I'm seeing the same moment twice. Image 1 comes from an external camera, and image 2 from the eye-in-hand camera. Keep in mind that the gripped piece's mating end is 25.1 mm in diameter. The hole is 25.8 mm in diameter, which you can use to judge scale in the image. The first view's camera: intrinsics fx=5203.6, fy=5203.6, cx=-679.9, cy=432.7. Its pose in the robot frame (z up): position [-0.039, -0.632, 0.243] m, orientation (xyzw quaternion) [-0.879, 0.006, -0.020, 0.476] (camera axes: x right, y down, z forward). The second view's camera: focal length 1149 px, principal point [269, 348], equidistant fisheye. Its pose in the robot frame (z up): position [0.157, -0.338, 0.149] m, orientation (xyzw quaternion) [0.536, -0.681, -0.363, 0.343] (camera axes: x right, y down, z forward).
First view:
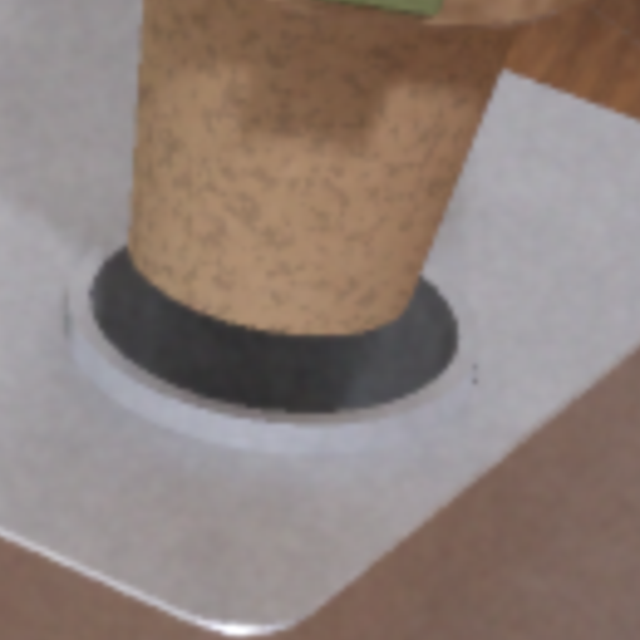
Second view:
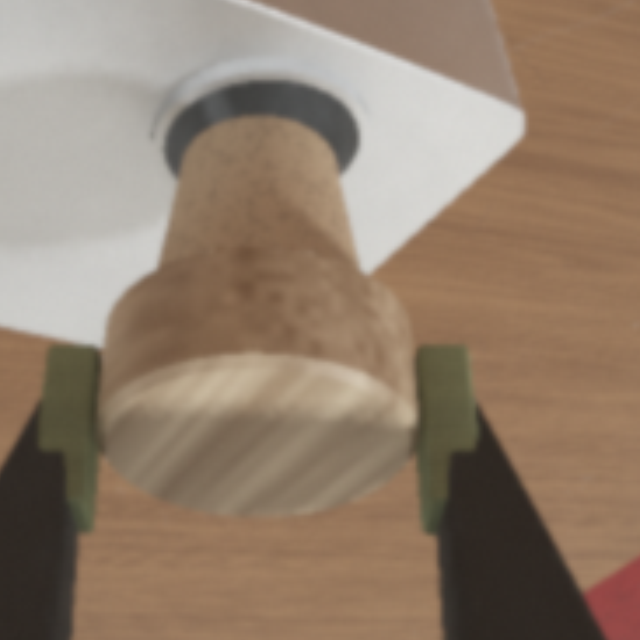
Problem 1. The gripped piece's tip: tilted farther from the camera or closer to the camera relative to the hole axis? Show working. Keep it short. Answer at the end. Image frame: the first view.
If it were straight, the gripped piece would be seen about 60° from end-on
It's seen about 64° from end-on
Its back end leans 64 - 60 = 4° farther from the camera, so its tip points closer to the camera
=> closer
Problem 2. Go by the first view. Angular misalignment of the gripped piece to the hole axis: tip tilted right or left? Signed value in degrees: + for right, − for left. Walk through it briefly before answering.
Tip at [269, 267]
10 mm back along its center line: [297, 139]
If it were straight, that would be at [288, 143]
The difference has a component of 9.1 px right
At about 14.7 px/mm, that's 9.1 / 14.7 = 0.6 mm
Its back end leans asin(0.6 / 10) = 3° that way, so its tip points left
=> -3
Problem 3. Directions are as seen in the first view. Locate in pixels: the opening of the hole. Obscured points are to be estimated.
[273, 313]
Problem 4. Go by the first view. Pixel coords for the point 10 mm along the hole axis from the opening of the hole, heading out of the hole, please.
[292, 191]
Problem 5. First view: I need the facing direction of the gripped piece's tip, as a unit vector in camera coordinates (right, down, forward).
[-0.11, 0.87, 0.49]
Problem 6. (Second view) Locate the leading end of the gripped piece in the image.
[259, 170]
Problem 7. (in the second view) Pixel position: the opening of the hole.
[262, 147]
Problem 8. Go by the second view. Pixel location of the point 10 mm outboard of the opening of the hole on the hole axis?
[268, 207]
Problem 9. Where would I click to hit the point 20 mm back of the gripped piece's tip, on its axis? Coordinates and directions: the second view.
[258, 294]
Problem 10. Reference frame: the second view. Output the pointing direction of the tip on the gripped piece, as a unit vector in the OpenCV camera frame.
[0.00, -0.83, 0.56]
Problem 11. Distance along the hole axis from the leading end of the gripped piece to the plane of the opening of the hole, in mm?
3.4 mm
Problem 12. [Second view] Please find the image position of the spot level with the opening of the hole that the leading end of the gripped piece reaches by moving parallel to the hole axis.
[257, 150]
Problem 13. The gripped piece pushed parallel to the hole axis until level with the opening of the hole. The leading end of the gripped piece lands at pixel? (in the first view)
[263, 308]
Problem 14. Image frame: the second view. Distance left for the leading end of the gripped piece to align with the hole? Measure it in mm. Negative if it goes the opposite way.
-0.7
